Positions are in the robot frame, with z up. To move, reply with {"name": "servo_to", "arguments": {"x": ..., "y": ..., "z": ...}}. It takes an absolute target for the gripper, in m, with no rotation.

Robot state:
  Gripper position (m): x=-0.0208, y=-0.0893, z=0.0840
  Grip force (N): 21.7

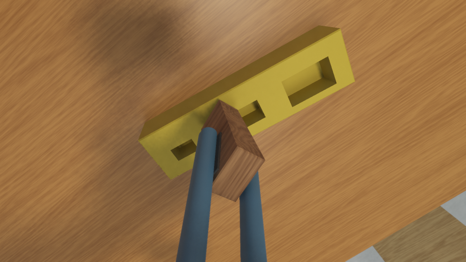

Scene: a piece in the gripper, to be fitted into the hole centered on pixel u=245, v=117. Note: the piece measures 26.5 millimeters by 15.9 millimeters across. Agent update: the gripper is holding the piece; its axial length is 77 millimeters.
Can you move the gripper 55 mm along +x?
{"name": "servo_to", "arguments": {"x": 0.0342, "y": -0.0893, "z": 0.0840}}
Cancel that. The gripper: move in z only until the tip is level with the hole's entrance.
{"name": "servo_to", "arguments": {"x": -0.0208, "y": -0.0893, "z": 0.0798}}
